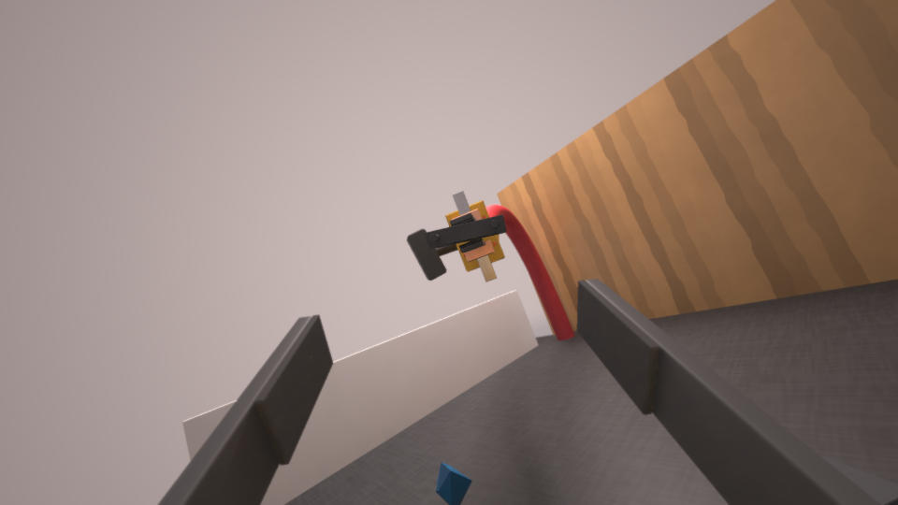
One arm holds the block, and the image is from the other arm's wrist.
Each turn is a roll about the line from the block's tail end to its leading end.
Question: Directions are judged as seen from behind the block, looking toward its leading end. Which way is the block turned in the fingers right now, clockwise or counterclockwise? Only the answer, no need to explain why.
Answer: Counterclockwise
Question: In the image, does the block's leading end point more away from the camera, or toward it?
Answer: Toward
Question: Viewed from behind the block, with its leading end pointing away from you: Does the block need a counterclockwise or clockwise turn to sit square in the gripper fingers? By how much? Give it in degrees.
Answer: Clockwise, 9 degrees
